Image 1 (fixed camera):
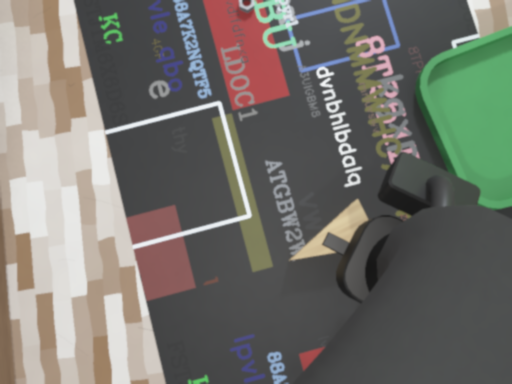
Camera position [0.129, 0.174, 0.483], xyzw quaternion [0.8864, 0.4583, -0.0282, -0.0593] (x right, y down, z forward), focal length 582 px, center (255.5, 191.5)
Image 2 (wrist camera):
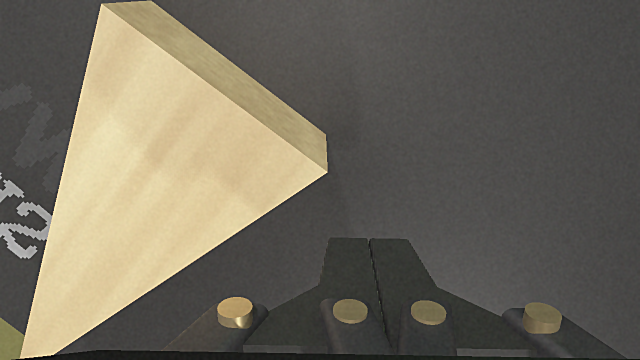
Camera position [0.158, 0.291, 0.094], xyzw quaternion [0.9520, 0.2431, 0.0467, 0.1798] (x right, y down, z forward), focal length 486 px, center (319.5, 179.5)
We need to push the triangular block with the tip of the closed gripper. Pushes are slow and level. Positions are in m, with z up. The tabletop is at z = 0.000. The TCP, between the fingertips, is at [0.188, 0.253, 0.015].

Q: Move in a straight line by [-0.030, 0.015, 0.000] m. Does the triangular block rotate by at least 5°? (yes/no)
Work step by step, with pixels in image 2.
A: The push goes from [367, 264] to [256, 118].
In image 2, it goes mostly up.
The center of mass is at [161, 180]. Projected to the push's height, it's at [153, 190].
The push's line passes right of the center of mass.
Pushing up, right of the center of mass, turns it counterclockwise.
Answer: yes

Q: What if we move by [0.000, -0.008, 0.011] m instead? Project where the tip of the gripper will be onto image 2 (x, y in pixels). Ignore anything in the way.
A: [349, 334]
